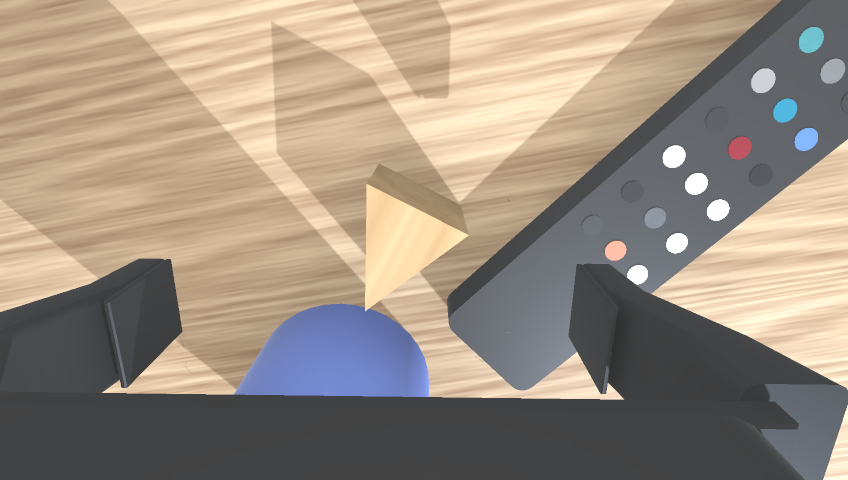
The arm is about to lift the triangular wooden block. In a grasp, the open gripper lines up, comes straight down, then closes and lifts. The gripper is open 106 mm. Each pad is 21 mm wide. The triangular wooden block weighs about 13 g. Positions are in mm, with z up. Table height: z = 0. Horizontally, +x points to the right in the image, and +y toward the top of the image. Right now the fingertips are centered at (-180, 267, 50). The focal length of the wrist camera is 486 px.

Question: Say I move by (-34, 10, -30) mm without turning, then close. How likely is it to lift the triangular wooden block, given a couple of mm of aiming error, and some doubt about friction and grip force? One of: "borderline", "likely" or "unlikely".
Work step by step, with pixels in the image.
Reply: Open fingertips: (113, 229) and (442, 233)
Their height above the table: 20 mm
Way in: a finger hits the triangular wooden block at (448, 249).
Answer: unlikely

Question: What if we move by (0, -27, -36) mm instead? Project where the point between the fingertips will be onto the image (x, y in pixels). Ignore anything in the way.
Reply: (387, 325)

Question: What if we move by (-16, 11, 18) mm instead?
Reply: (291, 287)

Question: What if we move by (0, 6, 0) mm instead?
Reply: (373, 277)
